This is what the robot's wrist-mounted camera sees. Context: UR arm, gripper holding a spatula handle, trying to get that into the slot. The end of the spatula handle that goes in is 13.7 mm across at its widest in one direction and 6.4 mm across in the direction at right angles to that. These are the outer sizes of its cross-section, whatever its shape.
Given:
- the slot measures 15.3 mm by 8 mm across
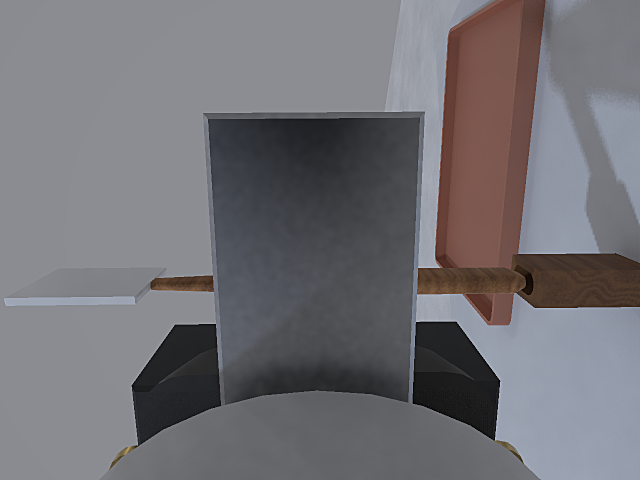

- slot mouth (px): (523, 279)
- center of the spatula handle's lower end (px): (520, 279)
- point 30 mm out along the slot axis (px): (436, 280)
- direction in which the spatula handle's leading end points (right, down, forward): [1.00, -0.01, 0.01]
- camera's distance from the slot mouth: 17.4 cm
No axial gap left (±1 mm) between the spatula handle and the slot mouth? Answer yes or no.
no
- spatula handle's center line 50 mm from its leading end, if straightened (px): (372, 281)
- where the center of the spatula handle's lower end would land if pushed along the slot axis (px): (528, 279)
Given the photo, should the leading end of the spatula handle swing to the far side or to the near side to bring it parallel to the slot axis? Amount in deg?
0°
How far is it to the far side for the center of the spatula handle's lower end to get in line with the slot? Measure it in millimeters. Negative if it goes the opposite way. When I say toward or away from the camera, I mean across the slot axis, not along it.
3.7
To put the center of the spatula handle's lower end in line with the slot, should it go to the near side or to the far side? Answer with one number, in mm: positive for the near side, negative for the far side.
-3.7
